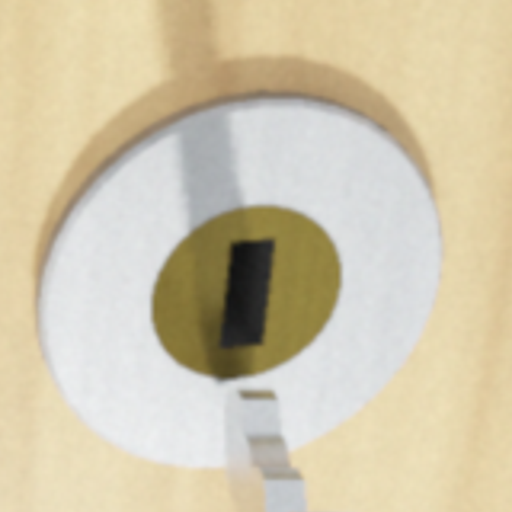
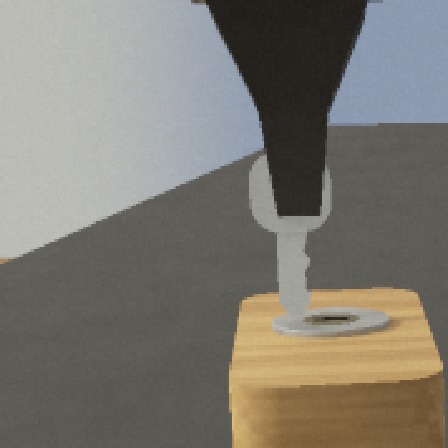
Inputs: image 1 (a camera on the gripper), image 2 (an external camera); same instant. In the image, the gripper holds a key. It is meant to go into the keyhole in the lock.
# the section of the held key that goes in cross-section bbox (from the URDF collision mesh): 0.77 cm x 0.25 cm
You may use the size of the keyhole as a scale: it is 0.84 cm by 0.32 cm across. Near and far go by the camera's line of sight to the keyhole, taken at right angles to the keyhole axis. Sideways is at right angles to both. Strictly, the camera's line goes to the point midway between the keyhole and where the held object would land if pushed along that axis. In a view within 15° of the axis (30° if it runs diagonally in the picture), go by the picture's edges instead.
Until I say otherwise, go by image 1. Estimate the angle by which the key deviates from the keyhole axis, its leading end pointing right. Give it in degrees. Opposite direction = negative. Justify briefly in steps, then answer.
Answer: Leading end at x=242, y=406
10 mm back along its center line: x=268, y=495
If it were straight, that would be at x=294, y=493
The difference has a component of 22.8 px left
At about 15.58 px/mm, that's 22.8 / 15.58 = 1.5 mm
Its back end leans asin(1.5 / 10) = 9° that way, so its leading end points right
=> 9
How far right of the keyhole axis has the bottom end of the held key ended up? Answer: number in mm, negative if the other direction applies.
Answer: -4.3
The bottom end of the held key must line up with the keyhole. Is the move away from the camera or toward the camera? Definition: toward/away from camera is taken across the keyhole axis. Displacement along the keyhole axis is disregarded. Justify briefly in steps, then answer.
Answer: Image 1: leading end at x=242, y=406, keyhole at x=246, y=293
Image 2: leading end at x=296, y=315, keyhole at x=331, y=318
Let g be the gap along the axis, d the offset away from image 1's camera, and s the offset to the right in image 1
s ≈ -4.3 mm
In image 1 it looks 6.3 mm out along the axis: 0.6 g + 0.8 d + 0.02 s = 6.3
In image 2 it looks 1.3 mm out along the axis: 0.98 g - 0.11 d - 0.17 s = 1.3
Solving: g = 1.4 mm, d = 7.0 mm
=> toward
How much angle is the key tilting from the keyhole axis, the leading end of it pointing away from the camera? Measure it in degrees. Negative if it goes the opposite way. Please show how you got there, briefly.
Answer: Leading end at x=242, y=406
10 mm back along its center line: x=268, y=495
If it were straight, that would be at x=294, y=493
The difference has a component of 10.9 px toward the camera
At about 11.91 px/mm, that's 10.9 / 11.91 = 0.9 mm
Its back end leans asin(0.9 / 10) = 5° that way, so its leading end points away from the camera
=> 5
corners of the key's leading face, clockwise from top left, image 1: x=226, y=392, x=262, y=392, x=259, y=420, x=223, y=420
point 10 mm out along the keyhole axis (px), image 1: x=299, y=374
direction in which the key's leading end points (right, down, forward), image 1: [-0.04, -0.42, 0.91]
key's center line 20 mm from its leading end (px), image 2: x=292, y=232
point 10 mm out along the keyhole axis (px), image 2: x=329, y=278
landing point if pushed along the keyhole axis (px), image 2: x=297, y=320
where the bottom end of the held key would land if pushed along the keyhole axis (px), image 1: x=236, y=395
